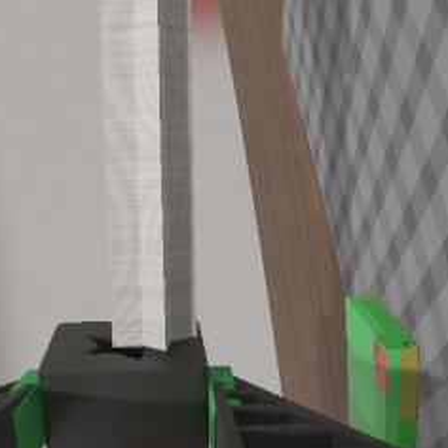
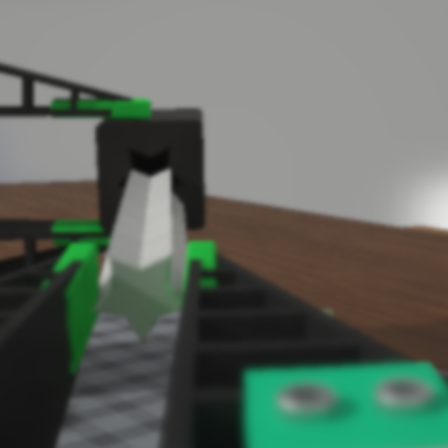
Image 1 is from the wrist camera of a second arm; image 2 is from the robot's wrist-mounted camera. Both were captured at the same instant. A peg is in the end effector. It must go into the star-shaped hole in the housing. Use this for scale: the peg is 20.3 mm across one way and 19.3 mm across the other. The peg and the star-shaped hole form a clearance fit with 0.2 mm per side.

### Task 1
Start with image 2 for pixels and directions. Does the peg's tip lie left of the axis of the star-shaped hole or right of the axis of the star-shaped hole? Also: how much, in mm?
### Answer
Right, 0.3 mm

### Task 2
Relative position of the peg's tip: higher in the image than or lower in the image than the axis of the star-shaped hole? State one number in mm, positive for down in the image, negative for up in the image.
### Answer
6.2

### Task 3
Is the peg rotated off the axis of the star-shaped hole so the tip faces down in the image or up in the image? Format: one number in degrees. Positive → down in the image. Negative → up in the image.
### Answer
0
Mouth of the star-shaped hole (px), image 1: (125,342)
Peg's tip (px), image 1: (151,339)
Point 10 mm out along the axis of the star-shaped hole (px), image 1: (123,302)
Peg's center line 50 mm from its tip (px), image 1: (144,124)
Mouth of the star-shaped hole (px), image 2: (150,176)
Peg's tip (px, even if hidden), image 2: (151,195)
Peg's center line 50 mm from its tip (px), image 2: (147,232)
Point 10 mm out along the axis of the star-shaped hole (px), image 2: (148,181)
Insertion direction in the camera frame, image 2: [-0.03, -0.17, 0.99]
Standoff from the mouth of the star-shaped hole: 0.5 mm
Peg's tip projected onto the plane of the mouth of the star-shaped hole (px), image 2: (151,195)
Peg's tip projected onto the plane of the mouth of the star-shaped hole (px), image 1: (151,341)
